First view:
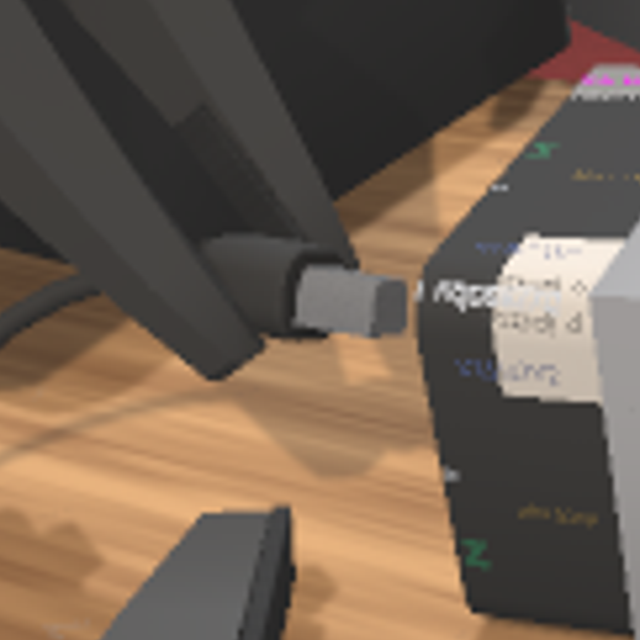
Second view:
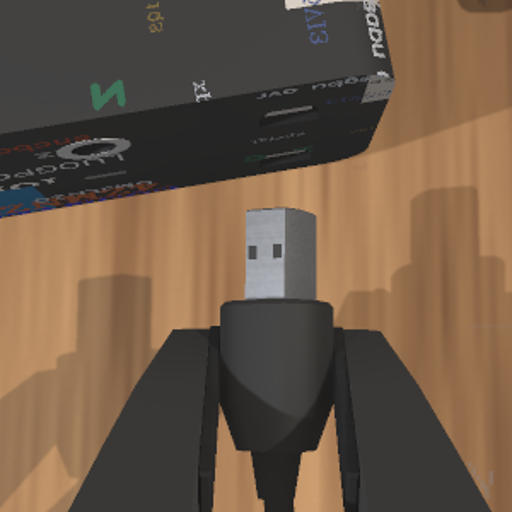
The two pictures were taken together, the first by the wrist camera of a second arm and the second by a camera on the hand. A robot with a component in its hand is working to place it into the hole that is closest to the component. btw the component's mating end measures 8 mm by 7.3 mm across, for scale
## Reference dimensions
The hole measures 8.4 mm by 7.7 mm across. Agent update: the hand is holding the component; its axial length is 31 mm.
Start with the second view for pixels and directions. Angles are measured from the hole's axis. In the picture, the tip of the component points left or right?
right

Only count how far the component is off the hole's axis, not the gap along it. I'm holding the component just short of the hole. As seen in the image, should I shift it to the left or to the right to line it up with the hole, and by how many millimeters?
To the right, 3.9 mm

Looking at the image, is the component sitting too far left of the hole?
Yes
